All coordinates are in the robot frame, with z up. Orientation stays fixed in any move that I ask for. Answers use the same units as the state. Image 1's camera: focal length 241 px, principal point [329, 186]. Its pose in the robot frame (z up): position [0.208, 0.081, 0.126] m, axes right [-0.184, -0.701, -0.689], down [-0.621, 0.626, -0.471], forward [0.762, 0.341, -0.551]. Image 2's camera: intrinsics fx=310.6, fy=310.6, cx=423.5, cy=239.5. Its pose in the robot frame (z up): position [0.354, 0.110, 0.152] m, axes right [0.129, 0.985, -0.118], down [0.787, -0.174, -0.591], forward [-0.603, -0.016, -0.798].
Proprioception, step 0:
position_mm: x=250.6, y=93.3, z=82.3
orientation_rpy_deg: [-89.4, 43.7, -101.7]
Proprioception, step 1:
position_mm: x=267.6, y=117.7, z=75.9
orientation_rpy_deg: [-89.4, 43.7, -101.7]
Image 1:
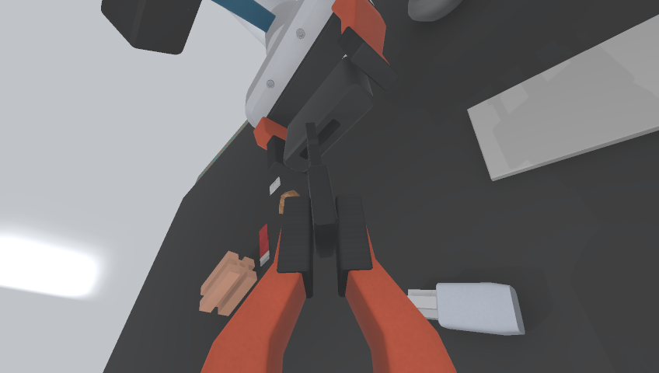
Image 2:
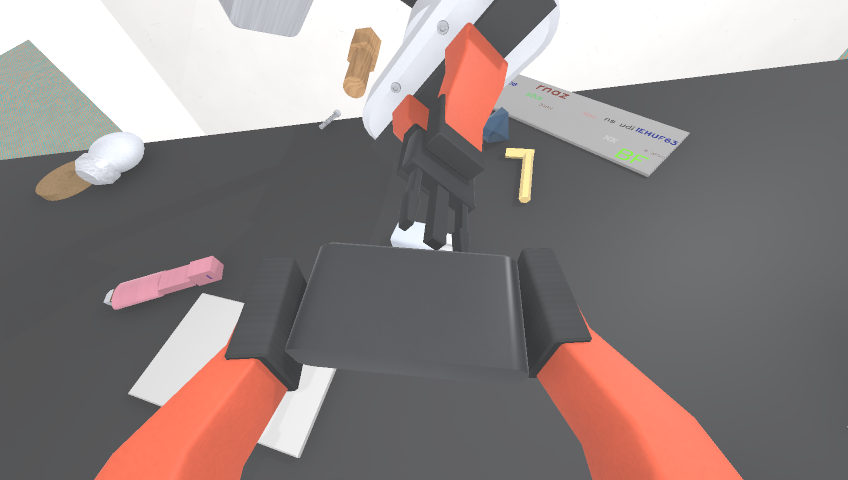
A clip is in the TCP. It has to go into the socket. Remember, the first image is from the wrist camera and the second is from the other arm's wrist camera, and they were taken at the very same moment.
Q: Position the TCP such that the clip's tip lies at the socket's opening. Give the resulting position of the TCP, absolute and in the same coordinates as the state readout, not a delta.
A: x=270.4, y=115.5, z=72.8
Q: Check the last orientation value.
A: [-89.4, 43.7, -101.7]
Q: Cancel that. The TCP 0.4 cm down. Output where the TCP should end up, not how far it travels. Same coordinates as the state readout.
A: x=267.6, y=117.7, z=71.9
